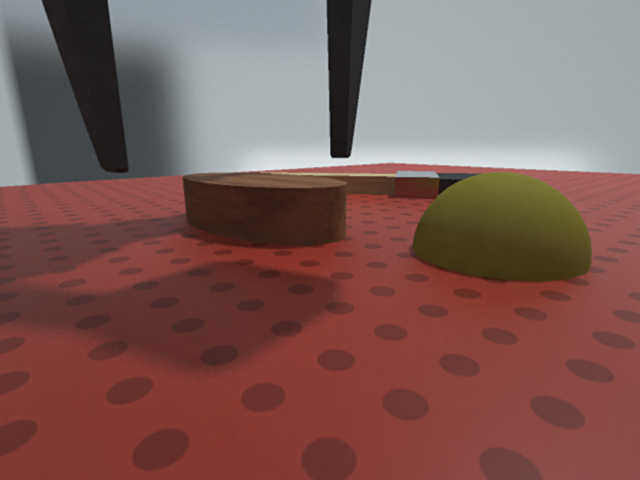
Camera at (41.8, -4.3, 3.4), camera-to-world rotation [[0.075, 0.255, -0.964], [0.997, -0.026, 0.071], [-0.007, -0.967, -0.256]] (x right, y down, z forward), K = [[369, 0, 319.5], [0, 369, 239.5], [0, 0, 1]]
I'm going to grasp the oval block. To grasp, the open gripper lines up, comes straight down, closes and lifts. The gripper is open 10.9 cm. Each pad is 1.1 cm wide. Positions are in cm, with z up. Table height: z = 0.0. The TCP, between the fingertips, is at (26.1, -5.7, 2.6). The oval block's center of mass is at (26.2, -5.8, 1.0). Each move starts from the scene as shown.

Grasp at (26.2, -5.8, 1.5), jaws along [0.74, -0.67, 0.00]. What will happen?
It's held firmly, and lifts cleanly.

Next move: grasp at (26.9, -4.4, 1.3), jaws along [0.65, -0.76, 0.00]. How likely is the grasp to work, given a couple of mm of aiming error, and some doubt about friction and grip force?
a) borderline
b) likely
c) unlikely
b

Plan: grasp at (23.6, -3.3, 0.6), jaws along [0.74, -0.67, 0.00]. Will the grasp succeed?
No
